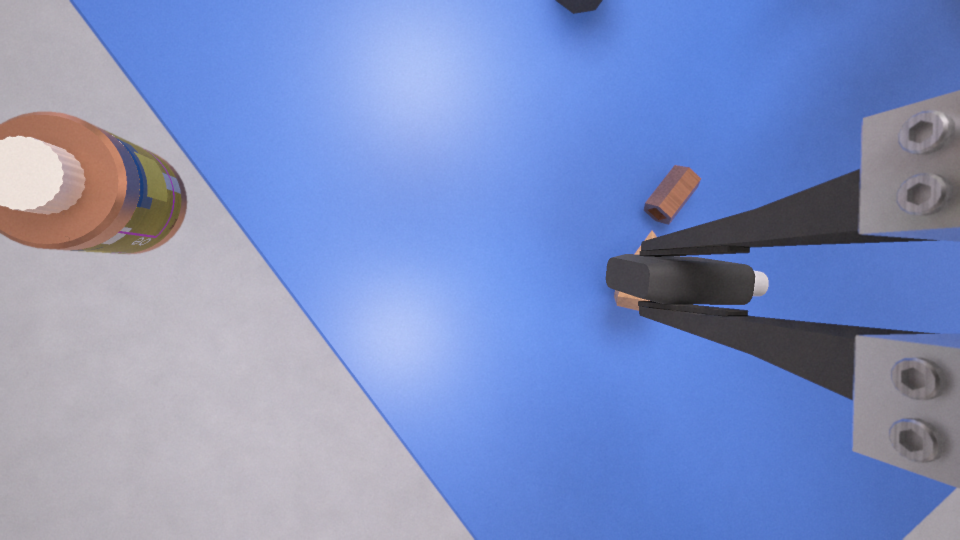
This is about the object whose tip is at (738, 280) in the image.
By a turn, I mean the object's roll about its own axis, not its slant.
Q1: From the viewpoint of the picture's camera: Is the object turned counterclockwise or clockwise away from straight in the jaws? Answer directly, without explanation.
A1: clockwise
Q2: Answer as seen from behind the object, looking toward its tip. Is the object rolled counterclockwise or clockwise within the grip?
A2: clockwise
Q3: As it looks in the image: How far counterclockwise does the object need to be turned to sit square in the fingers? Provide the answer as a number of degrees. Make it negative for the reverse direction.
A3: 7
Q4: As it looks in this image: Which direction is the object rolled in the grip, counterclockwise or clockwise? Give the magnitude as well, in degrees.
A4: clockwise, 7°
